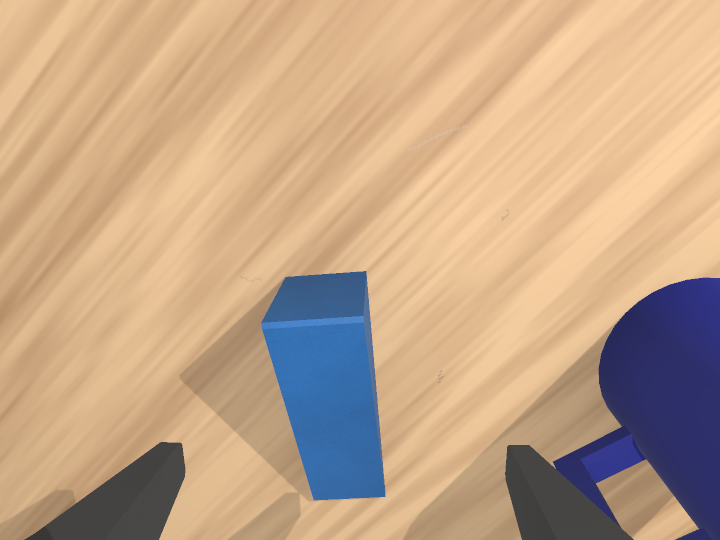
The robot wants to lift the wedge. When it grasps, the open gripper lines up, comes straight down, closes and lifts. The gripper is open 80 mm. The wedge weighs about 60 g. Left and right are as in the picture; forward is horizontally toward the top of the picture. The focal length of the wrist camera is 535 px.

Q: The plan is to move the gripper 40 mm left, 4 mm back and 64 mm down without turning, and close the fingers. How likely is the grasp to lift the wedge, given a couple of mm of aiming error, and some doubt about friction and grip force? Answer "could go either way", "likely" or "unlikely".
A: unlikely

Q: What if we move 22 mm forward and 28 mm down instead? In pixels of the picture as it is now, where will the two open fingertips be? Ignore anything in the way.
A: (210, 330) and (489, 331)

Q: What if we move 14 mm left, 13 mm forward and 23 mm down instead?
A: (158, 368) and (440, 369)

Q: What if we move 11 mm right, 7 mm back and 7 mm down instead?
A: (238, 463) and (541, 465)

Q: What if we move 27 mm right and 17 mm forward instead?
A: (289, 399) and (629, 401)

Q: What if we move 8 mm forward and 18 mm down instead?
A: (203, 390) and (493, 391)
